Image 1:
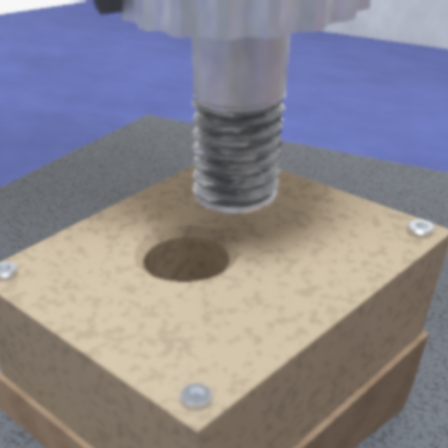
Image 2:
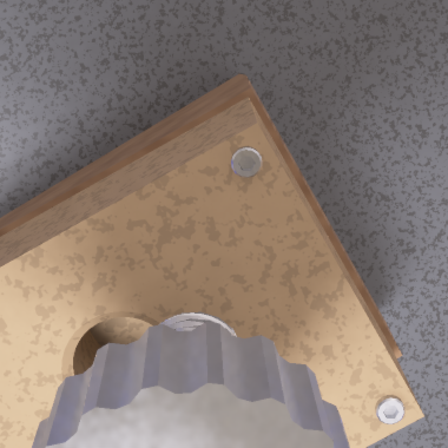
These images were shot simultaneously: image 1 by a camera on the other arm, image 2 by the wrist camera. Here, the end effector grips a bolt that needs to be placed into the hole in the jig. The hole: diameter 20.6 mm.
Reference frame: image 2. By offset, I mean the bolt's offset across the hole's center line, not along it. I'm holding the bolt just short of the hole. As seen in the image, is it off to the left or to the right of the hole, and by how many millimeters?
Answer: To the right, 13.4 mm
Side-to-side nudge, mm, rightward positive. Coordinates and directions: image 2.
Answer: -13.4 mm
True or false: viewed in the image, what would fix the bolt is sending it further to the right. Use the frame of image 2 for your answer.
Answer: False
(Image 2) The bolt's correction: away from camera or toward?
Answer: Away from the camera.
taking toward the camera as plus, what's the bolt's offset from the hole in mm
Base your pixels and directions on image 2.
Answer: +7.6 mm
